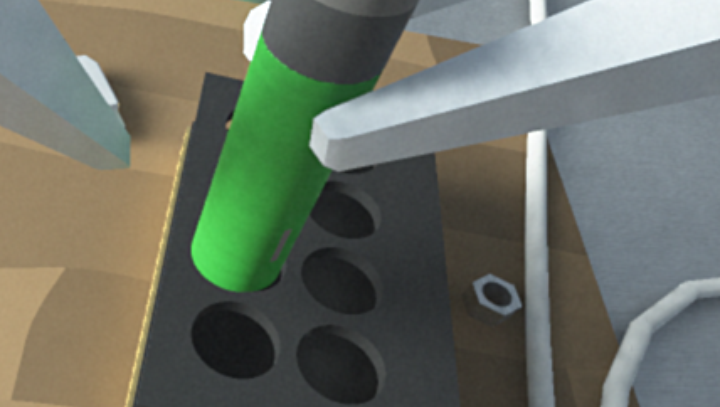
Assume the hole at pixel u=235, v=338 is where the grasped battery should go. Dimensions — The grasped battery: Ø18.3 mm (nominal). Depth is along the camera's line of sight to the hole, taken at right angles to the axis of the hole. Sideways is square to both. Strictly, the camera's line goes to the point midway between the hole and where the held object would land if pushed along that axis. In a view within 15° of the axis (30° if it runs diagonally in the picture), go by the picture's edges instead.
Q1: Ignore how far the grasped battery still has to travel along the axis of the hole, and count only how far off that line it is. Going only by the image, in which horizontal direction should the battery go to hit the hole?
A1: Rightward
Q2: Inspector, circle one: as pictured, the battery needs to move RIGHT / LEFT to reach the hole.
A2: Right
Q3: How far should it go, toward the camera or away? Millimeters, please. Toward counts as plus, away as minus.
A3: +7 mm
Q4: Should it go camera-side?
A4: Yes.
